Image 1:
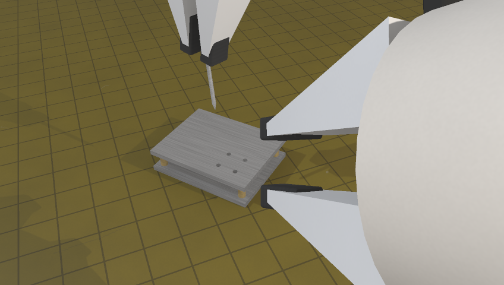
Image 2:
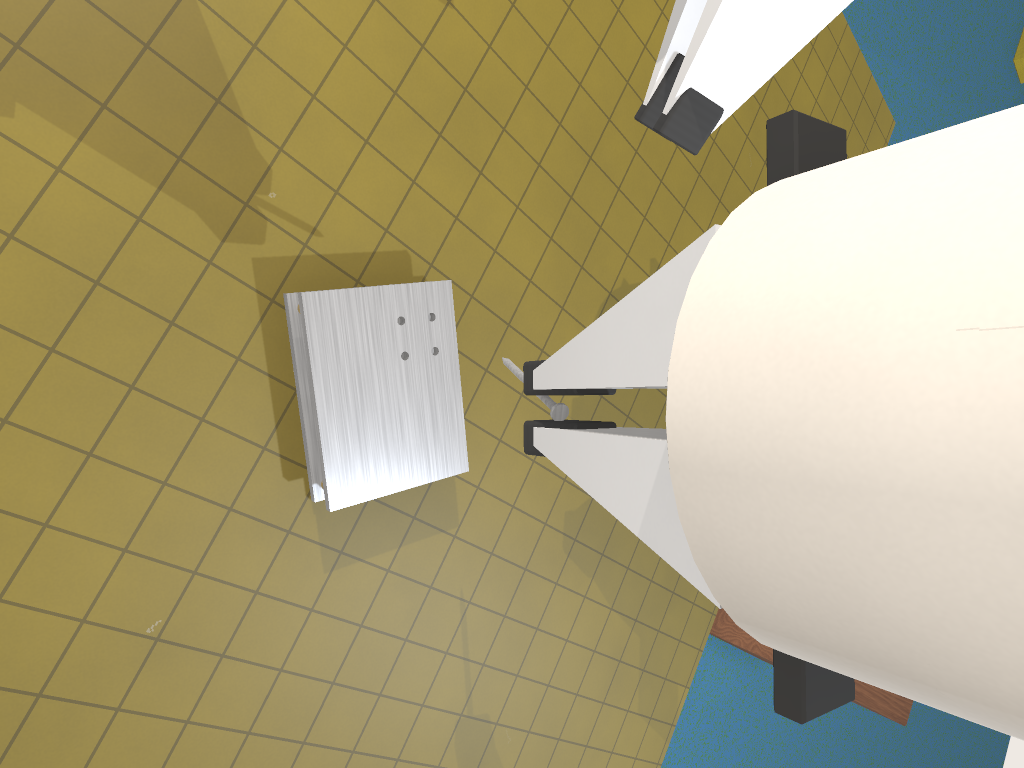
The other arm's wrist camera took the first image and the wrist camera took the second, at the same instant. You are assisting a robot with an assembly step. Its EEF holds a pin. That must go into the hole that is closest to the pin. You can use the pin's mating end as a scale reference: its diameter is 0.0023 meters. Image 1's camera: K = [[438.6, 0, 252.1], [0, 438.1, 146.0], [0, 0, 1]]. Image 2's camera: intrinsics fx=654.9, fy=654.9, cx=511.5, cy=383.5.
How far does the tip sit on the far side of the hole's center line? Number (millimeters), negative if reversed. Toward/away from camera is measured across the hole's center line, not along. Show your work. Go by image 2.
Image 2: tip at (502, 357), hole at (435, 351)
Image 1: tip at (215, 109), hole at (218, 165)
Let g be the gap along the axis, d the offset away from image 2's camera, and s the offset downward in image 2
s ≈ 0.1 mm
In image 2 it looks 21.0 mm out along the axis: 0.52 g + 0.86 d = 21.0
In image 1 it looks 32.4 mm out along the axis: 0.75 g - 0.44 d + 0.5 s = 32.4
Solving: g = 42.4 mm, d = -1.2 mm
Answer: -1.2

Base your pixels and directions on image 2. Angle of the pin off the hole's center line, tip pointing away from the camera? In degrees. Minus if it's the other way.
+11

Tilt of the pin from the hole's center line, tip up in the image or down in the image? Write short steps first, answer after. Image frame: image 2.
Tip at (502, 357)
30 mm back along its center line: (543, 396)
If it were straight, that would be at (567, 364)
The difference has a component of 34.7 px down in the image
At about 3.62 px/mm, that's 34.7 / 3.62 = 9.6 mm
Its tail end leans asin(9.6 / 30) = 19° that way, so its tip points up in the image
Answer: up
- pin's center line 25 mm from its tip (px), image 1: (208, 66)
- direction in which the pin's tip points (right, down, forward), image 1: [0.12, 0.94, 0.32]
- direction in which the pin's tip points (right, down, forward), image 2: [-0.39, -0.39, 0.84]
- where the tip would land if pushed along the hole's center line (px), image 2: (432, 351)
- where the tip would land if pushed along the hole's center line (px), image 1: (219, 164)

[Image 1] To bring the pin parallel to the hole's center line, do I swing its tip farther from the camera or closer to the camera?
farther

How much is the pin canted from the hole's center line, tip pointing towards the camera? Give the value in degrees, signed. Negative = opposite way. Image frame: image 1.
+21
